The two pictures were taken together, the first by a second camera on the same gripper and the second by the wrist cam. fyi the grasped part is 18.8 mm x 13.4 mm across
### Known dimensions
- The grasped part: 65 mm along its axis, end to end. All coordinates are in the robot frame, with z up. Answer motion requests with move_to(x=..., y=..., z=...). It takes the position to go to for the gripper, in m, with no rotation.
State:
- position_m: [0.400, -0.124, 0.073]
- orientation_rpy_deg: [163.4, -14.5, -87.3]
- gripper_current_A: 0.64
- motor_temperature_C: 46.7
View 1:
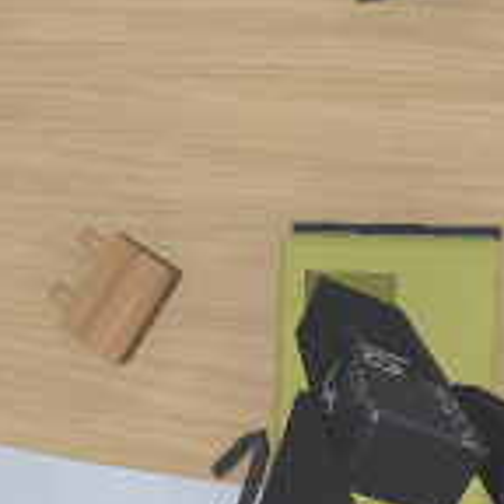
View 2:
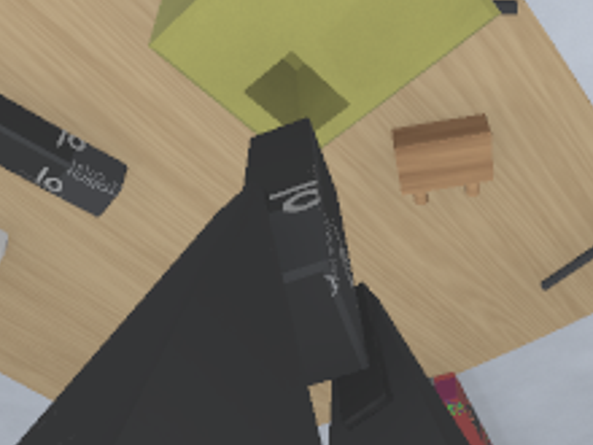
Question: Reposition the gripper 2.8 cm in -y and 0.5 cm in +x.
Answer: move_to(x=0.405, y=-0.152, z=0.073)
